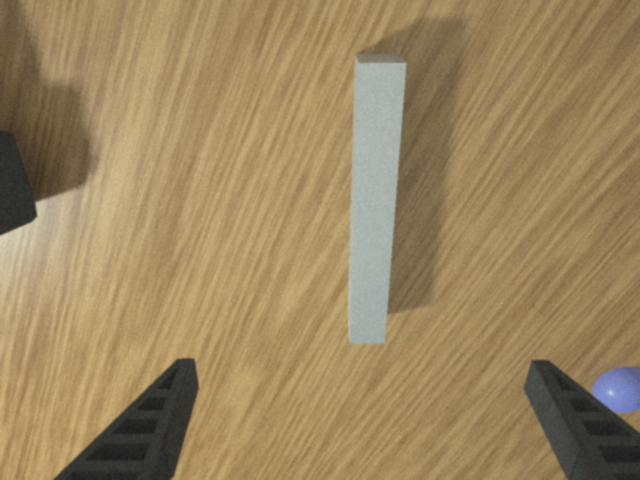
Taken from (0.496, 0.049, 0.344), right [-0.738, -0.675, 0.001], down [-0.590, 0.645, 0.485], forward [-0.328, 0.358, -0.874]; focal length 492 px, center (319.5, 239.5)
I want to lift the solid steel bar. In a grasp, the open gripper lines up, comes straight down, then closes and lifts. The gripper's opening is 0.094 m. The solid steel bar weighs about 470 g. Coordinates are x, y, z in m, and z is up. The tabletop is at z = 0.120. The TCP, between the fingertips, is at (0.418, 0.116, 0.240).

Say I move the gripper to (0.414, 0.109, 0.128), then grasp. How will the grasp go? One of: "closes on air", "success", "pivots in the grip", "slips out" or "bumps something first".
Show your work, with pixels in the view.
Open fingertips: (264, 200) and (459, 201)
Their height above the table: 0.008 m
Way in: clear.
The fingers overlap it by 0.015 m from their tips.
Width at the pads: 0.018 m
Once gripped, the pads press on it head-on.
Weight: about 470 g
Center of mass: (371, 213), 0.005 m horizontally from the middle of where it's gripped
The pads can hold that.
Answer: success

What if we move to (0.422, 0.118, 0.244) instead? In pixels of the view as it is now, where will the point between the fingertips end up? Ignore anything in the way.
(349, 381)

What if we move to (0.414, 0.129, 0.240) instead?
(343, 404)
